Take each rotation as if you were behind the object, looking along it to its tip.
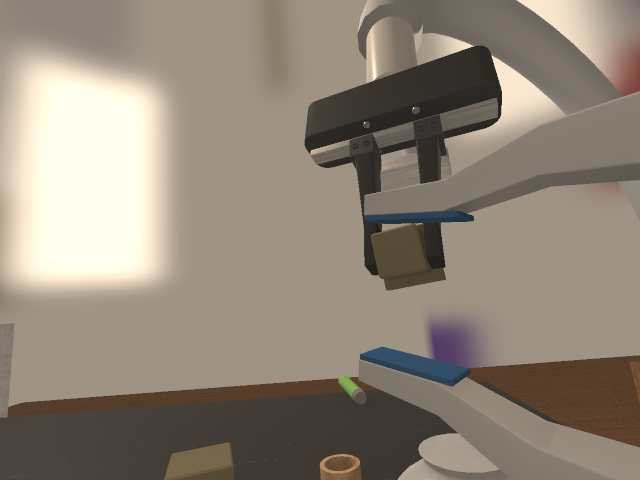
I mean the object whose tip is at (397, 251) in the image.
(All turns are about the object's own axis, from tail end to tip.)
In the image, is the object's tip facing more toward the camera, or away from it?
Toward
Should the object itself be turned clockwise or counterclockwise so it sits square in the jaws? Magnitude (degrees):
Counterclockwise, 5 deg
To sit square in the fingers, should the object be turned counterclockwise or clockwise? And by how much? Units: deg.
Counterclockwise, 5 deg
